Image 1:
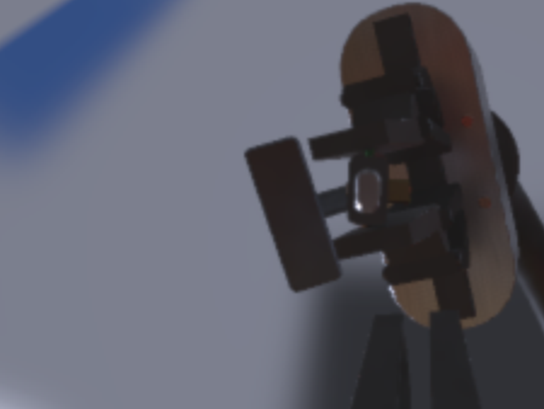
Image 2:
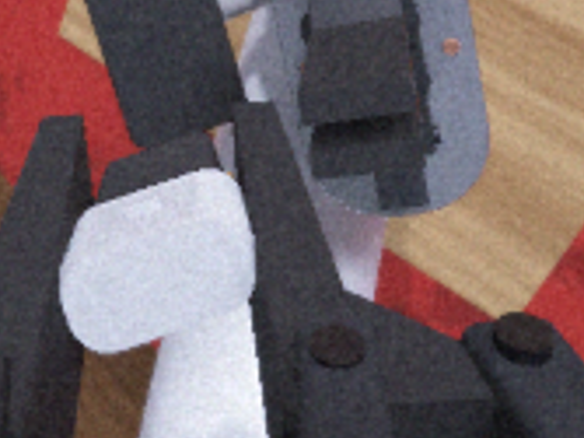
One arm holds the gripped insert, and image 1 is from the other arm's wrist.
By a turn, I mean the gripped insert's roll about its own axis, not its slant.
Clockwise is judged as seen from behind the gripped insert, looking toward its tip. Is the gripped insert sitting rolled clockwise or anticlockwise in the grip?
Anticlockwise
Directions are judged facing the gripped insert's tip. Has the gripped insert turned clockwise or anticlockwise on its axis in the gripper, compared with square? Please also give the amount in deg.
15 degrees clockwise
